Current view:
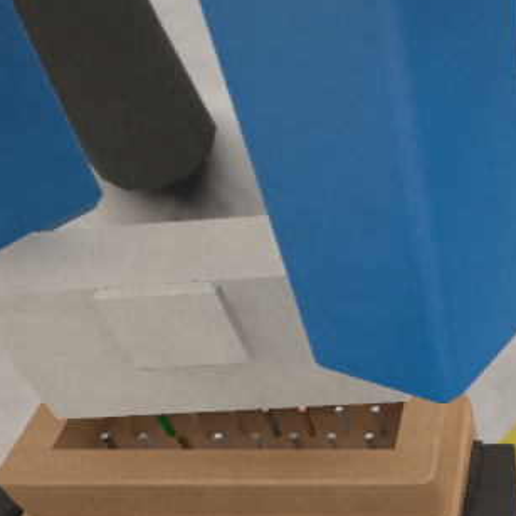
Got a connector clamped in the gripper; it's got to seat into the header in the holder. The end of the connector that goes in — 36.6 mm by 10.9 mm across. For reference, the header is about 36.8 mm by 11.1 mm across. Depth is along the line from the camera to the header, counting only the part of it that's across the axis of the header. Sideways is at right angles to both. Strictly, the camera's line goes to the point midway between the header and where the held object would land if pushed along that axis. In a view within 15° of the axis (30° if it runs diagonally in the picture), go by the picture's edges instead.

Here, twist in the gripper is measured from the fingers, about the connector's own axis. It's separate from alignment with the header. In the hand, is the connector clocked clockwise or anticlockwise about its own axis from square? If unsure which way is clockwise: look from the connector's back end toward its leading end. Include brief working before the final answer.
Across its leading end, its midline runs from (84, 387) to (418, 369)
Square in the fingers, that would run from (126, 346) to (391, 416)
So it's rolled about 24° anticlockwise
So: anticlockwise
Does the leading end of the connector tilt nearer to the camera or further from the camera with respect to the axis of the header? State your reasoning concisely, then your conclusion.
If it were straight, the connector would be seen about 52° from end-on
It's seen about 58° from end-on
Its back end leans 58 - 52 = 6° further from the camera, so its leading end points nearer to the camera
So: nearer
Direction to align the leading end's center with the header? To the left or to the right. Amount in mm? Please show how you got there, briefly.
Leading end at (248, 378), header at (237, 412)
Gap along the axis ≈ 5.5 mm
Pushed straight in, it lands at (265, 415)
Its miss has a component of 24.3 px to the right
Scale that way ≈ 9.53 px/mm
Offset = 24.3 / 9.53 = 2.5 mm
So: left, 2.5 mm
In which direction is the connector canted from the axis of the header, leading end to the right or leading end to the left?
right
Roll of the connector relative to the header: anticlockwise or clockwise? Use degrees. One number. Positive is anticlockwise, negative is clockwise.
-1
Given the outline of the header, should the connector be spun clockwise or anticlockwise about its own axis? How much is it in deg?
anticlockwise, 1°
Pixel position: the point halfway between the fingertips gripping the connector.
(198, 276)
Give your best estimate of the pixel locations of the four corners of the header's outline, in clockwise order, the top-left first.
(92, 378), (409, 378), (394, 449), (50, 449)
